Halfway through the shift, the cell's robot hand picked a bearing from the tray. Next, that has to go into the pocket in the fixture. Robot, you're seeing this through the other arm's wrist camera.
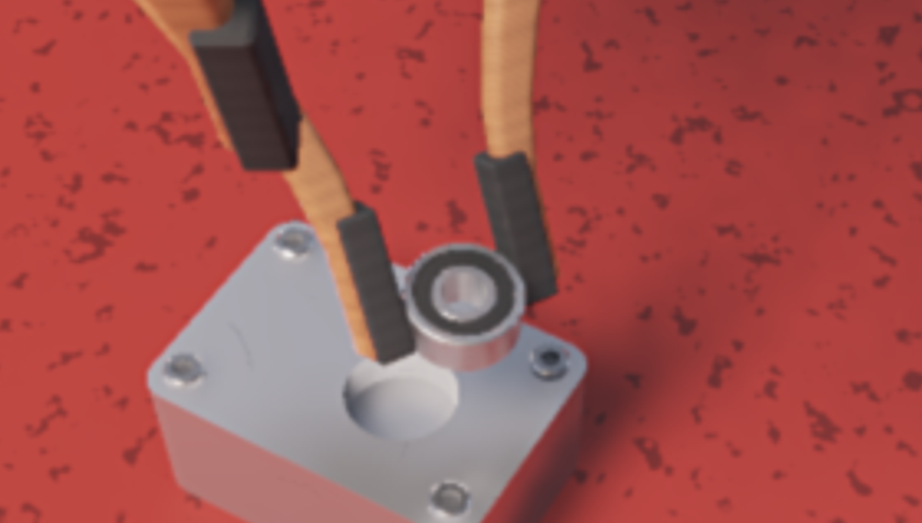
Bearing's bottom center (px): (462, 320)
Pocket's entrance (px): (400, 393)
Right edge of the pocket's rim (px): (458, 391)
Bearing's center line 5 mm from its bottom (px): (463, 301)
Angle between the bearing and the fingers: 37 deg
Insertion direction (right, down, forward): [-0.04, 0.53, 0.85]
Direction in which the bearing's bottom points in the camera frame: [-0.09, 0.43, 0.90]
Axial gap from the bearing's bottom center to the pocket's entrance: 22 mm
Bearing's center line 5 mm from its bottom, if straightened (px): (461, 298)
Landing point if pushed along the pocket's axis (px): (464, 410)
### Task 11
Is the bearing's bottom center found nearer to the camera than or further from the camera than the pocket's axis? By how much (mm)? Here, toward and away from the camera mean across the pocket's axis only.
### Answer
Nearer, 4 mm
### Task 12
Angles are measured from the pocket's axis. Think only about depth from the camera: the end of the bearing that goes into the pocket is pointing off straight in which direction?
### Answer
Away from the camera
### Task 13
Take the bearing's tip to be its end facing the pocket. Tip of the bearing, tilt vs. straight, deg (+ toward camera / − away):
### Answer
-7°
